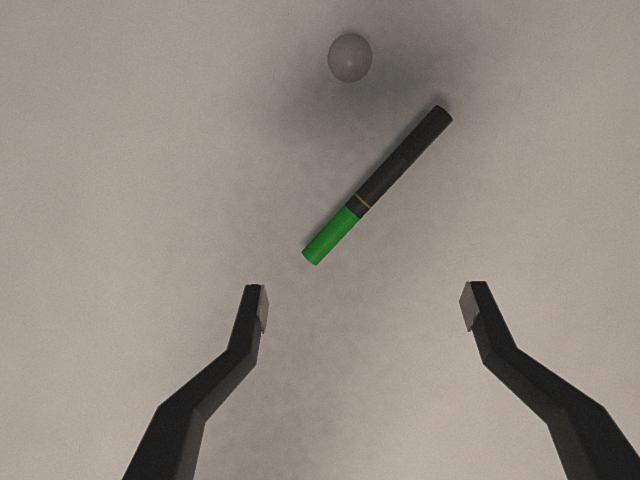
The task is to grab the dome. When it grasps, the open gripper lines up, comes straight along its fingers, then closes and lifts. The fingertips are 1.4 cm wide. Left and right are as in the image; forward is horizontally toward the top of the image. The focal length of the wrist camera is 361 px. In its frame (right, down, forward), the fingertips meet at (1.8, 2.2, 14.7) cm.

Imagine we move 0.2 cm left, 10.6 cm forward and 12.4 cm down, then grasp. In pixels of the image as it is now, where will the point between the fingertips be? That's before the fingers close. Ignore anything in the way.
(351, 71)

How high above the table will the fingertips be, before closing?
1.1 cm

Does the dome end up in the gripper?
No.

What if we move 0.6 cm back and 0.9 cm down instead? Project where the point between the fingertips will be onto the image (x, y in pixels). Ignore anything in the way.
(361, 297)

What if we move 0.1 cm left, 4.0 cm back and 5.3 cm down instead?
(352, 321)

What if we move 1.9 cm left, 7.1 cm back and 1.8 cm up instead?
(314, 470)

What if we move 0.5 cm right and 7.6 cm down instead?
(362, 243)

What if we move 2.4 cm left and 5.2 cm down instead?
(312, 255)

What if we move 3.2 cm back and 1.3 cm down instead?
(359, 345)

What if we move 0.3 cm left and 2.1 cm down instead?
(353, 275)

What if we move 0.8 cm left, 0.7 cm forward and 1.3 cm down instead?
(343, 266)
